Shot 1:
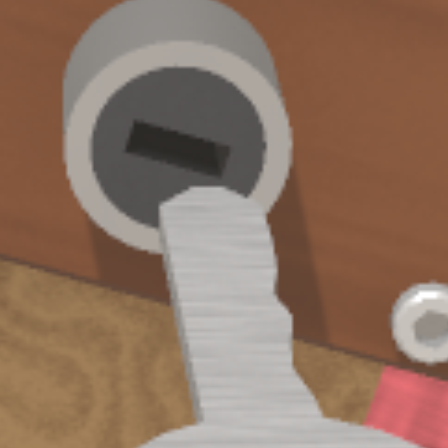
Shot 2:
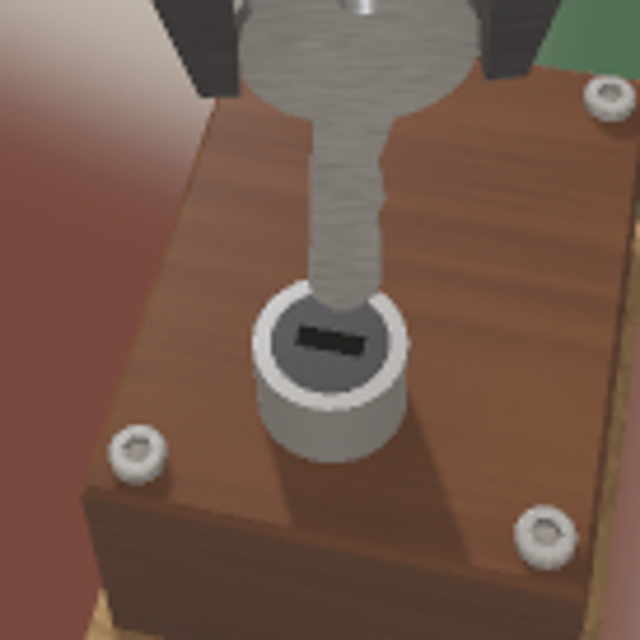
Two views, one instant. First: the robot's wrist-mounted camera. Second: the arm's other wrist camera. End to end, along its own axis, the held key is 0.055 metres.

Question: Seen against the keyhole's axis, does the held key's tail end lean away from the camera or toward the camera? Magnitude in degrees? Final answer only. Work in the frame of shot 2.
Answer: toward, 1°
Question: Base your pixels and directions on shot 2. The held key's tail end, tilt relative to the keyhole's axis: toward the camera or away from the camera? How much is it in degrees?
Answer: toward, 1°
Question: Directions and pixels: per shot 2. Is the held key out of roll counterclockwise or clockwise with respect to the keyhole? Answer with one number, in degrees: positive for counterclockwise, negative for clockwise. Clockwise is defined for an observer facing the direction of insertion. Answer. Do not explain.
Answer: +16
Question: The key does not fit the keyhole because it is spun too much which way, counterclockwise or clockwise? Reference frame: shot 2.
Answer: counterclockwise
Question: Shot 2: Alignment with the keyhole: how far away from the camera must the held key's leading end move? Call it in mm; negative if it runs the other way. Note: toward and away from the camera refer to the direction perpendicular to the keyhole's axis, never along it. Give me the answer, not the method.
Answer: 0
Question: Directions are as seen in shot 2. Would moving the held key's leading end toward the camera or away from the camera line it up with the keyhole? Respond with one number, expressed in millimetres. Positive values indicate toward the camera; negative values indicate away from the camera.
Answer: 0
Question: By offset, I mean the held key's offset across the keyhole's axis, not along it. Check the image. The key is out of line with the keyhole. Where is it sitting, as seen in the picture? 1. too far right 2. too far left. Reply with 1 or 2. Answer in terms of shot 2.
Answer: 1
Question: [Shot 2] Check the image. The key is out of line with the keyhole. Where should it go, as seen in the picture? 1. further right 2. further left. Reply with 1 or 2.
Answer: 2
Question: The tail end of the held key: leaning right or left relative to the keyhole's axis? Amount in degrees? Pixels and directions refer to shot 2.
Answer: right, 2°
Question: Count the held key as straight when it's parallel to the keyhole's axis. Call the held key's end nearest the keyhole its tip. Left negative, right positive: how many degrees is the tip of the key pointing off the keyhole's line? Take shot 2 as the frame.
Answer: -2°
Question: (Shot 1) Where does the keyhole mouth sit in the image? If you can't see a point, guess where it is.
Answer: (178, 149)
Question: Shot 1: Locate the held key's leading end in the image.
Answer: (206, 202)
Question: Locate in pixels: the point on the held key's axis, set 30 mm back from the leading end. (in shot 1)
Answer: (258, 410)
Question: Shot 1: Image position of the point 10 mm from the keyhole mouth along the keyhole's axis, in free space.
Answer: (185, 202)
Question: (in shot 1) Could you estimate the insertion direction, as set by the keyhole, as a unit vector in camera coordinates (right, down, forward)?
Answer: [0.00, -0.27, 0.96]
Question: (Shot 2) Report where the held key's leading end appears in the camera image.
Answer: (343, 300)
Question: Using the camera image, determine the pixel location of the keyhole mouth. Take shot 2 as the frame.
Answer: (330, 341)
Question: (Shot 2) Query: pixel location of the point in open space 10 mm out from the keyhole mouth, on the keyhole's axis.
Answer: (328, 291)
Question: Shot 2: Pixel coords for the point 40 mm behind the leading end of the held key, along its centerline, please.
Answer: (355, 65)
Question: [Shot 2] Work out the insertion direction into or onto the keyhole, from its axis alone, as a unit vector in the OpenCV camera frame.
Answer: [0.05, 0.69, 0.72]
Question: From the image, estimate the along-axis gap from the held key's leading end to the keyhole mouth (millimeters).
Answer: 9 mm
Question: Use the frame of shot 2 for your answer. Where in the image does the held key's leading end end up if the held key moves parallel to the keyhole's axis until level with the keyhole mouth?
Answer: (344, 344)
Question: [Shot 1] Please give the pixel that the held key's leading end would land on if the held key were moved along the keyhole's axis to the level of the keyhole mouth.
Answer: (198, 155)
